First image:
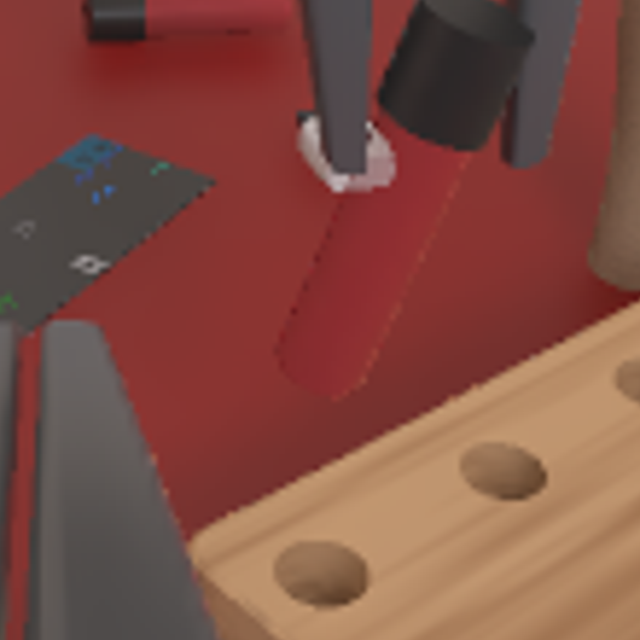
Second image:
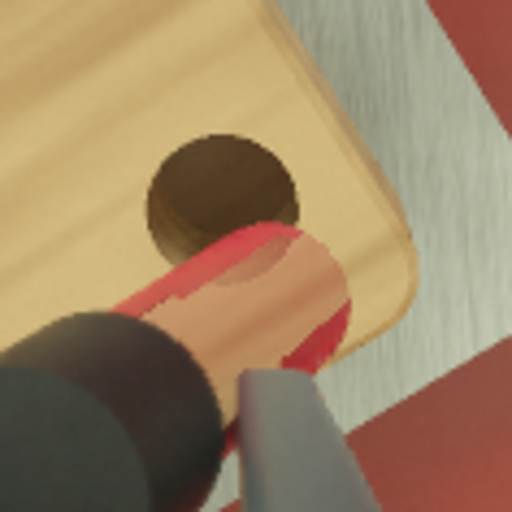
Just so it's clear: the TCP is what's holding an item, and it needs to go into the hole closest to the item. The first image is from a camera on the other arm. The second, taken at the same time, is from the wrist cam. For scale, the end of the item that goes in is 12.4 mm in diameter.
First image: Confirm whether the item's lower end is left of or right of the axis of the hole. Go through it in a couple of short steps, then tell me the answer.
Leading end at [316, 370], hole at [321, 573]
Gap along the axis ≈ 36.9 mm
Pushed straight in, it lands at [287, 573]
Its miss has a component of 33.9 px left
Scale that way ≈ 6.88 px/mm
Offset = 33.9 / 6.88 = 4.9 mm
=> Left

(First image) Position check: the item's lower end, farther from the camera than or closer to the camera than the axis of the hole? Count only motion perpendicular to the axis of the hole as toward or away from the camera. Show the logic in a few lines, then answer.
Leading end at [316, 370], hole at [321, 573]
Gap along the axis ≈ 36.9 mm
Pushed straight in, it lands at [287, 573]
Its miss has a component of 5.5 px closer to the camera
Scale that way ≈ 4.67 px/mm
Offset = 5.5 / 4.67 = 1.2 mm
=> Closer

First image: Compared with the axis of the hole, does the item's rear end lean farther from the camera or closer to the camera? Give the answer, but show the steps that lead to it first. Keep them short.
If it were straight, the item would be seen about 54° from end-on
It's seen about 58° from end-on
Its rear end leans 58 - 54 = 4° farther from the camera, so its leading end points closer to the camera
=> Farther

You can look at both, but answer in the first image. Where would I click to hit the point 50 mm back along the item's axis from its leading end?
[464, 44]

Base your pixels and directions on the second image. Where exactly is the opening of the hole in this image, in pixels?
[222, 210]

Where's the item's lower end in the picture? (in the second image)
[275, 300]

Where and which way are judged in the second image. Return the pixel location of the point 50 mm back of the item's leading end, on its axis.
[48, 476]

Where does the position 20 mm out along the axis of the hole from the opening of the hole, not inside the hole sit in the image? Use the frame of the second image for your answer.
[216, 253]

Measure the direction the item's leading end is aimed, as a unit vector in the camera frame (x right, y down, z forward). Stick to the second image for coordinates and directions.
[0.31, -0.24, 0.92]

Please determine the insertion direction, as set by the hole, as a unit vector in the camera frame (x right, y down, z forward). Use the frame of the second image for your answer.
[0.05, -0.27, 0.96]

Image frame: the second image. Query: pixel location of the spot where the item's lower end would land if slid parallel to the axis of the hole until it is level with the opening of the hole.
[276, 213]

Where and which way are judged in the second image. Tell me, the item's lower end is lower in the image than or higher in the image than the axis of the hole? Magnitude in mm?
Lower, 0.2 mm
